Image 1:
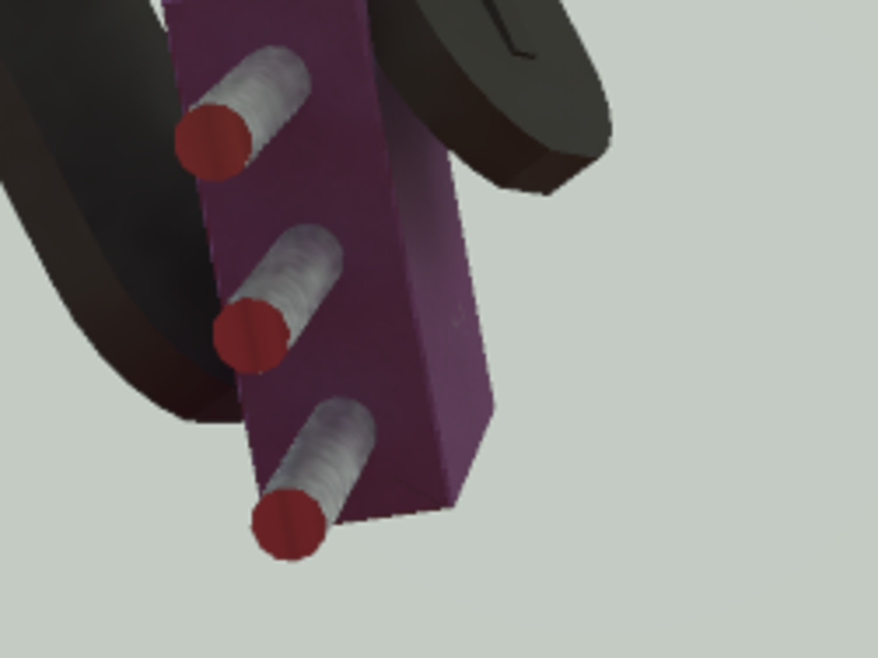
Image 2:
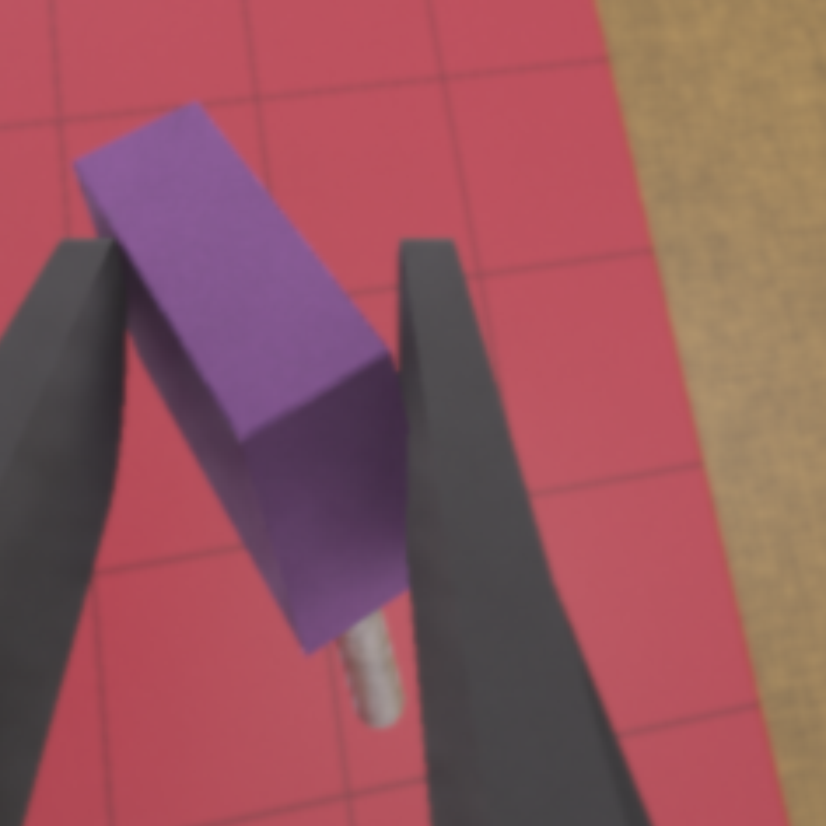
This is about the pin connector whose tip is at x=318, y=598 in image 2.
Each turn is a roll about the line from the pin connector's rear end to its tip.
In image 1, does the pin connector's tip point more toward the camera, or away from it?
Toward

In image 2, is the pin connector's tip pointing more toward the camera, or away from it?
Away

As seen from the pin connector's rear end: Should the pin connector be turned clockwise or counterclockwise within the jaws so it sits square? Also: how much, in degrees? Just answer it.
Clockwise, 29 degrees

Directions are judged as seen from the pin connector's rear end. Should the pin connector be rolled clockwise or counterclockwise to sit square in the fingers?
Clockwise
